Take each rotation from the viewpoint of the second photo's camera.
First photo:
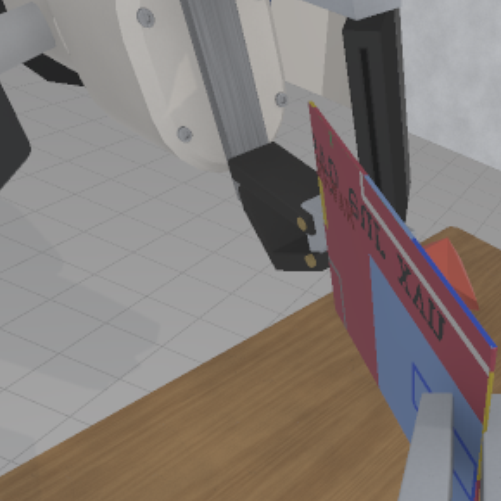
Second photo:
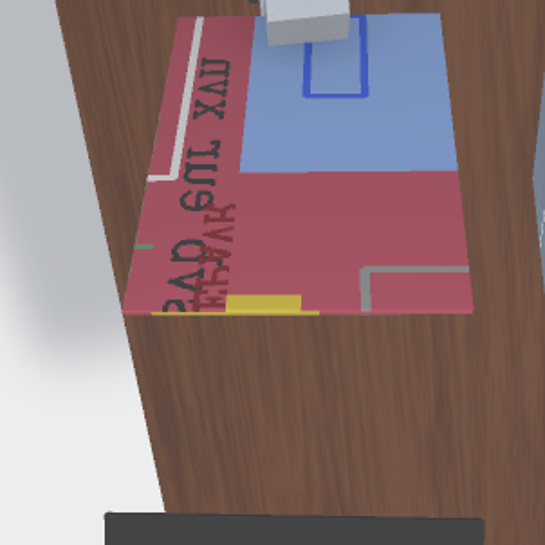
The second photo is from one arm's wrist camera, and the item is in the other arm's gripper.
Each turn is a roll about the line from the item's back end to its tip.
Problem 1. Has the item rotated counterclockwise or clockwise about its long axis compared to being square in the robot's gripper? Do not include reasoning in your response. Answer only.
Counterclockwise
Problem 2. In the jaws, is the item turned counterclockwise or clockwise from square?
Counterclockwise
